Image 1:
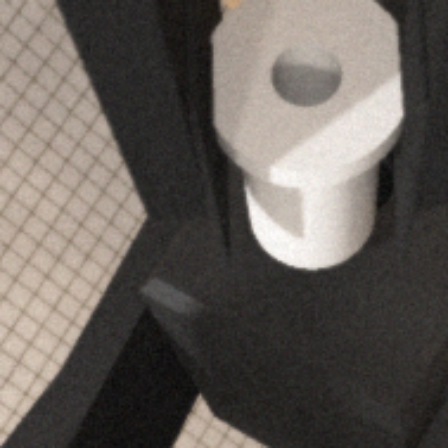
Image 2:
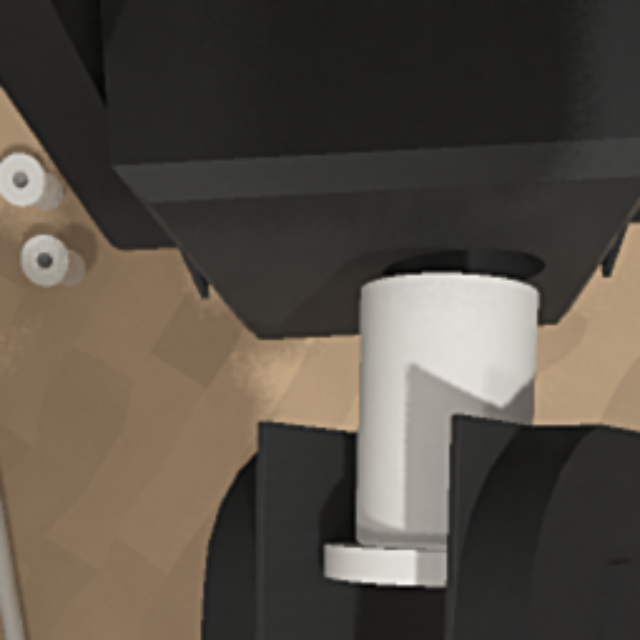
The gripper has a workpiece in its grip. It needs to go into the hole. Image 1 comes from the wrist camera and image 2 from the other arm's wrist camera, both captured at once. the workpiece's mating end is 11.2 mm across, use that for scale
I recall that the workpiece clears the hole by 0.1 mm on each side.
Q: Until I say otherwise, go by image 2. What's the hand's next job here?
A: Tilt the workpiece's rear end 4° right, pivoting on its leading end. Shift the workpiece 1 mm right and 6 mm to the far side. Then guide it straight in.
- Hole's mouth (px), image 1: (341, 166)
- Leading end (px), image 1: (312, 210)
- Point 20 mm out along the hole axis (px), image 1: (320, 4)
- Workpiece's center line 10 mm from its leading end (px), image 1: (309, 142)
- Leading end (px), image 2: (449, 293)
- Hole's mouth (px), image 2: (462, 272)
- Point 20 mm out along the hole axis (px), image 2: (476, 560)
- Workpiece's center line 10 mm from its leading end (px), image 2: (445, 453)
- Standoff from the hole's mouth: 3 mm
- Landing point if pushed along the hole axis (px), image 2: (447, 247)
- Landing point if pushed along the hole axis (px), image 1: (316, 227)
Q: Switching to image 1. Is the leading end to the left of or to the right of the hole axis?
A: Left
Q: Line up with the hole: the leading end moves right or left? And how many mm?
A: 3 mm right
